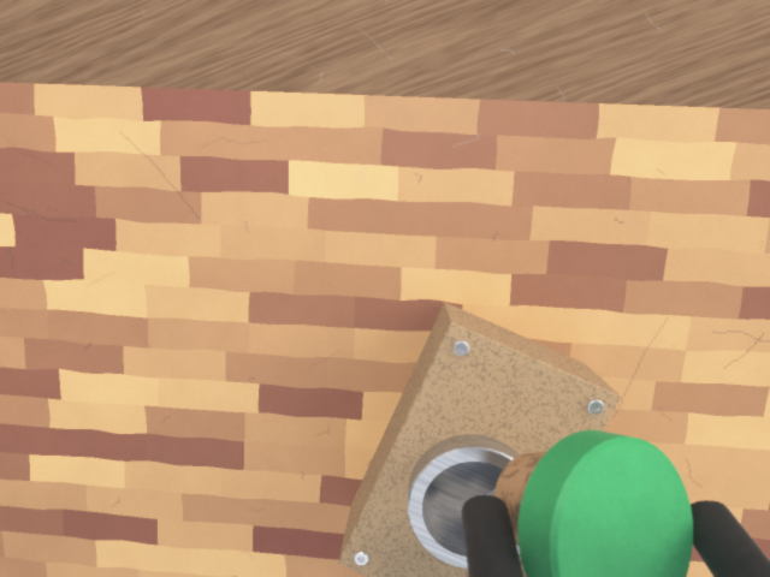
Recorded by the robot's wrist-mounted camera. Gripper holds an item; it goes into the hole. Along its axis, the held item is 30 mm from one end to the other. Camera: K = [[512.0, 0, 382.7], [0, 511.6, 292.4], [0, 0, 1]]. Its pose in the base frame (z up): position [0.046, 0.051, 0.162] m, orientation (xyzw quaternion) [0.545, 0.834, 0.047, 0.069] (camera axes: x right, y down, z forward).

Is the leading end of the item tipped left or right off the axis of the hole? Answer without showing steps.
left

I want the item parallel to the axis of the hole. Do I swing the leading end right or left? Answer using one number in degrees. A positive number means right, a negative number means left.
+30.4

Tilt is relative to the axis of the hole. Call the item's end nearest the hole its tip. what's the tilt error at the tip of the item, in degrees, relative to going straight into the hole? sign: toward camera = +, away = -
-5.8°

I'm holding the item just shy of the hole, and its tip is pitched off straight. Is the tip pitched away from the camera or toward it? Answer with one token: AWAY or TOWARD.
AWAY

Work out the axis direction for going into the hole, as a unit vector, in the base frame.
[0.00, 0.00, -1.00]

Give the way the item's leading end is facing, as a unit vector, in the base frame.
[0.39, -0.33, -0.86]

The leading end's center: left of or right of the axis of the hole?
right

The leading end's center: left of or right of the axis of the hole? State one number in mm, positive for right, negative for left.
+14.9

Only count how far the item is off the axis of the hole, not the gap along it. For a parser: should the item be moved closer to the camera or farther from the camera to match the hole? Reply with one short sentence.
It should be moved farther from the camera.
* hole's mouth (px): [474, 510]
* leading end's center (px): [529, 497]
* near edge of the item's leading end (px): [516, 456]
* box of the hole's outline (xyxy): [422, 461, 526, 557]
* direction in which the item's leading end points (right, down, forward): [-0.40, 0.09, 0.91]
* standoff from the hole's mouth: 8.5 mm
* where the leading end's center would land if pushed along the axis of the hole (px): [522, 479]
